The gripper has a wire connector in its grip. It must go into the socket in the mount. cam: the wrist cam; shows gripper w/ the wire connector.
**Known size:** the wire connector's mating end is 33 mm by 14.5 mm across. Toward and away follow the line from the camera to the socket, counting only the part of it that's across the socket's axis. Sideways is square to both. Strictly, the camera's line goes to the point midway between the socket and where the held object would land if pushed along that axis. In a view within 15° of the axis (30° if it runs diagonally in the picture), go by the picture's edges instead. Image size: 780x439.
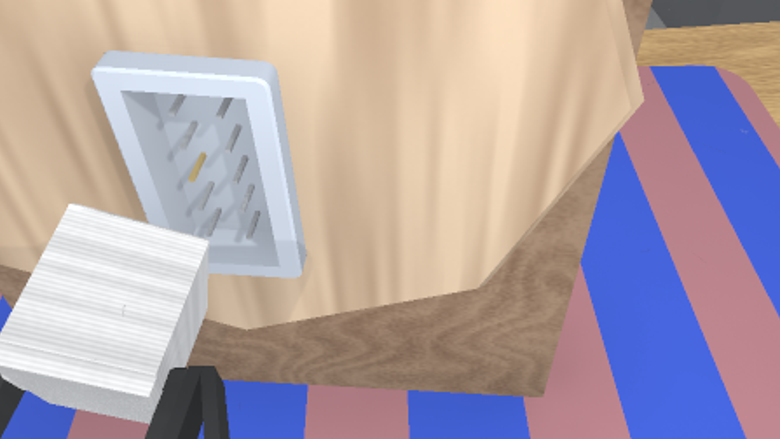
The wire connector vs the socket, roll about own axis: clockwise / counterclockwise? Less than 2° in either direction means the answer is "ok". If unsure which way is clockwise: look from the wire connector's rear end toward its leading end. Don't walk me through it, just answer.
clockwise
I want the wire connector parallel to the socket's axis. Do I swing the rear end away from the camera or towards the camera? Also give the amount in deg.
towards, 18.1°
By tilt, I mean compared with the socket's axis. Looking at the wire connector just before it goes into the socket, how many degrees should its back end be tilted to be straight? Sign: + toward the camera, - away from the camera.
+18.1°
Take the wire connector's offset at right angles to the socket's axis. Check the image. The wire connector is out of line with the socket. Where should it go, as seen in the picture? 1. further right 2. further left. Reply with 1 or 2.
1
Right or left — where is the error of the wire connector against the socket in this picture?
Left
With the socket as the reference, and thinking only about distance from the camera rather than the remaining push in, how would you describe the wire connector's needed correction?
Closer to the camera
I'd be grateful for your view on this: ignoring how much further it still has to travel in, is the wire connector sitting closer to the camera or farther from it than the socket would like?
farther
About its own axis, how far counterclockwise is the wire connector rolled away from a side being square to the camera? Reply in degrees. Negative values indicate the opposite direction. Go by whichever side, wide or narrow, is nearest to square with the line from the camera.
9.2
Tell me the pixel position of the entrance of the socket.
(209,189)
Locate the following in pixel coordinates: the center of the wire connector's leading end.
(151,263)
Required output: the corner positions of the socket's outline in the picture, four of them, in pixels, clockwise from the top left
(119,90), (245,98), (280,267), (181,261)
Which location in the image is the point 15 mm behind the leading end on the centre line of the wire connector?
(97,385)
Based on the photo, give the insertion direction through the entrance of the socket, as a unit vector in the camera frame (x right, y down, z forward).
[0.02, -0.66, 0.75]
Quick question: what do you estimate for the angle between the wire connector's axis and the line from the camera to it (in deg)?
75.9°
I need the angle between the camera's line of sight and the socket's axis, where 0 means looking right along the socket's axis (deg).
51.2°
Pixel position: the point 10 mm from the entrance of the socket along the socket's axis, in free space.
(183,247)
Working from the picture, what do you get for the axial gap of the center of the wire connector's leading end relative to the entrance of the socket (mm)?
10.5 mm
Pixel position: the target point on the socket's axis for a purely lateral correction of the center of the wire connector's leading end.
(182,250)
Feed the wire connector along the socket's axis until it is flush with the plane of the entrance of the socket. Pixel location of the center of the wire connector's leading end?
(180,202)
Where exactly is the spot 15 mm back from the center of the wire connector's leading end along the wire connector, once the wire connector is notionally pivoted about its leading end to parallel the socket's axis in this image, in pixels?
(98,373)
